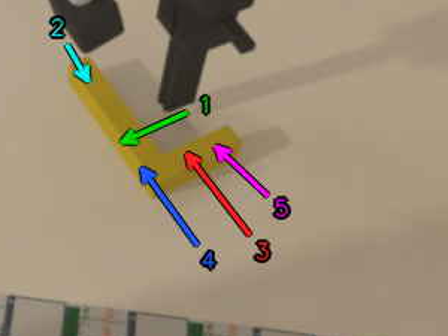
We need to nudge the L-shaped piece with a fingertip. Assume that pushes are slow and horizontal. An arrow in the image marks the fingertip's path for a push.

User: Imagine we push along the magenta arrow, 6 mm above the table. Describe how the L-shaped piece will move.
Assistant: It slides, and turns counterclockwise by about 10° (seen from above).
